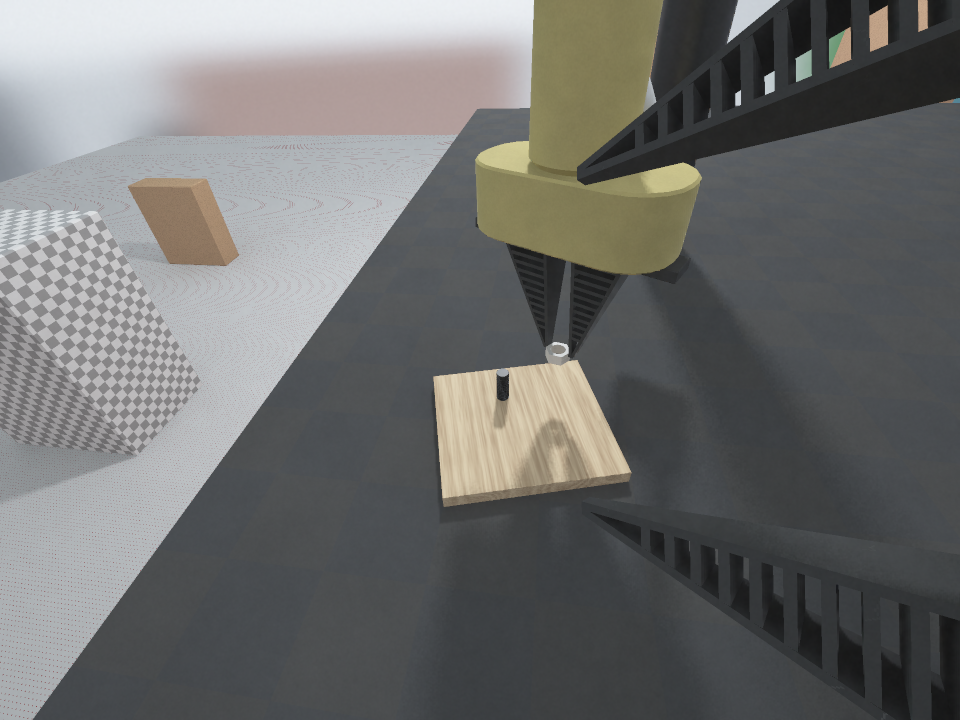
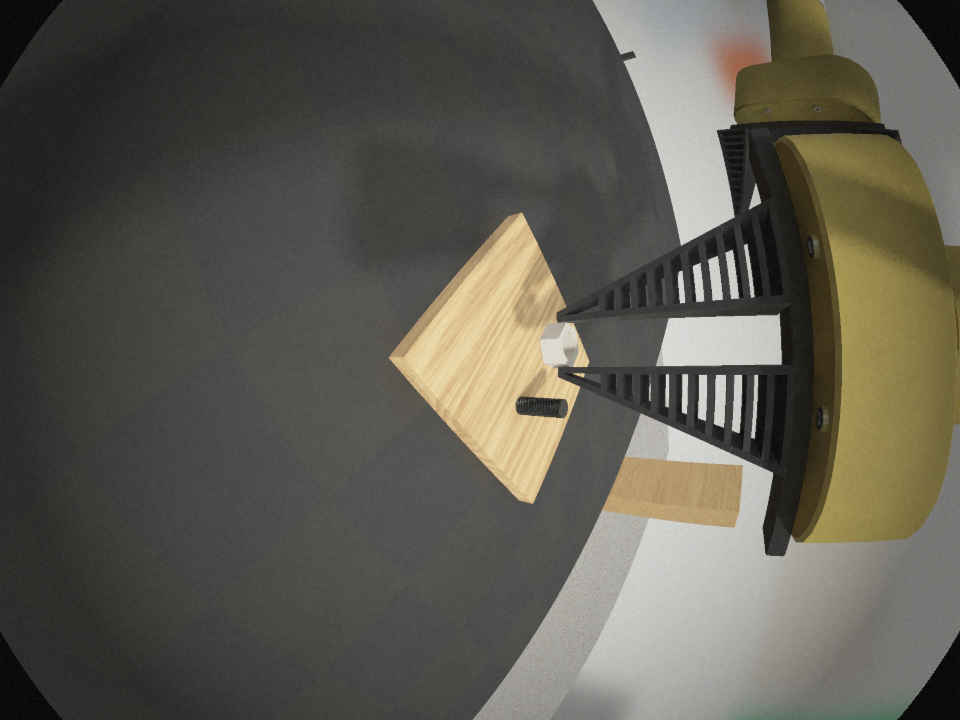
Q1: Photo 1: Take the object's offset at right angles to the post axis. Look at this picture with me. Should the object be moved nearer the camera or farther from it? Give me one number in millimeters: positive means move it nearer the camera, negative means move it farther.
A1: +8 mm
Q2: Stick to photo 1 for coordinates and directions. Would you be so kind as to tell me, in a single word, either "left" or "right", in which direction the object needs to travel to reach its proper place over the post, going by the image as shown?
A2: left
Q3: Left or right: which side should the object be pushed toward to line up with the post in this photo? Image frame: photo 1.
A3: left
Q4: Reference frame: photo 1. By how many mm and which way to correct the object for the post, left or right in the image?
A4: 32 mm left
